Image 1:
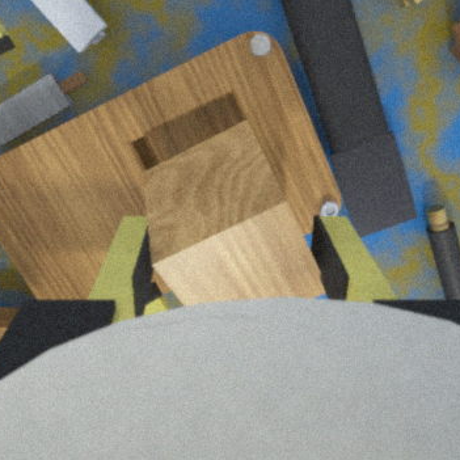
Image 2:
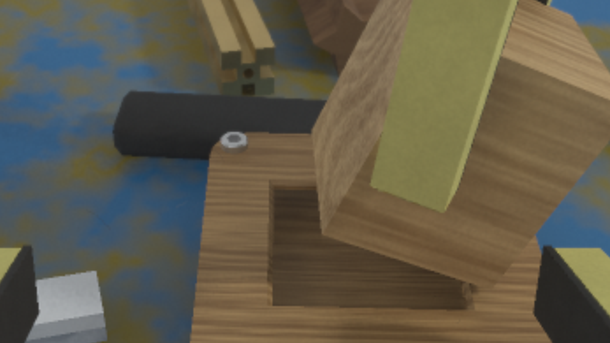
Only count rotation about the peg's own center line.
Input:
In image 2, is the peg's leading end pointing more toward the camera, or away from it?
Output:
away

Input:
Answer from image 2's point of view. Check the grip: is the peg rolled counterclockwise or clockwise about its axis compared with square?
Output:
counterclockwise

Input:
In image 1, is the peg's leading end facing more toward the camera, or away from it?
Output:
away

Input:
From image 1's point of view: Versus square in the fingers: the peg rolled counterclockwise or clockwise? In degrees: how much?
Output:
25 degrees counterclockwise

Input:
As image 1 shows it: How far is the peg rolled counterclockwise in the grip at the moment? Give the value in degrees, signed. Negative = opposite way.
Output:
25
